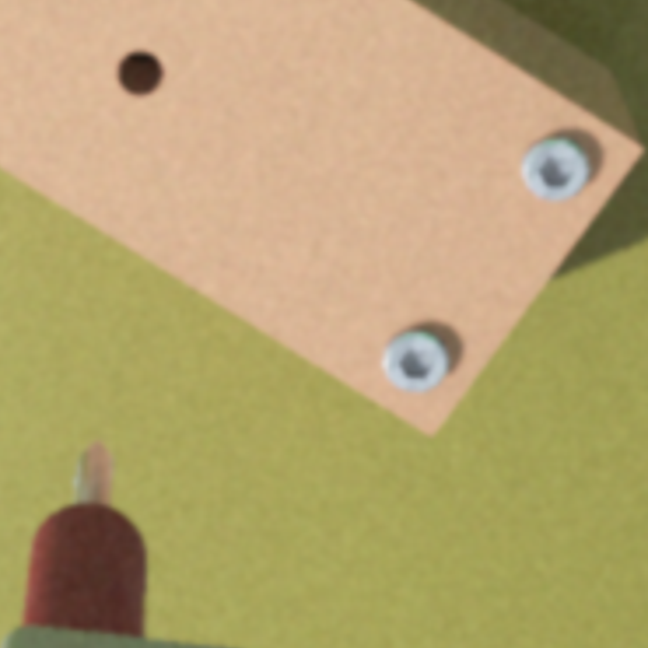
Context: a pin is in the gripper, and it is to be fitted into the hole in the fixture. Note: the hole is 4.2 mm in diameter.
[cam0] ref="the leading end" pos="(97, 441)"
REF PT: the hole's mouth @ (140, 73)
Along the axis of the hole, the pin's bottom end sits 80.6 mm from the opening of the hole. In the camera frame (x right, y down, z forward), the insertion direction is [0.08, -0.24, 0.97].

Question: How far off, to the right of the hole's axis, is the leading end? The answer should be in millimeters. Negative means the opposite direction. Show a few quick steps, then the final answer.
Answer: Leading end at (97, 441), hole at (140, 73)
Gap along the axis ≈ 80.6 mm
Pushed straight in, it lands at (130, 74)
Its miss has a component of 9.9 px to the left
Scale that way ≈ 11.46 px/mm
Offset = 9.9 / 11.46 = 0.9 mm
Answer: -0.9
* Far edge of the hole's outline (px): (138, 95)
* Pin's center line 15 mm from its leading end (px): (89, 544)
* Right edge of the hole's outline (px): (164, 75)
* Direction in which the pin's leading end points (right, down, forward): [0.08, -0.24, 0.97]
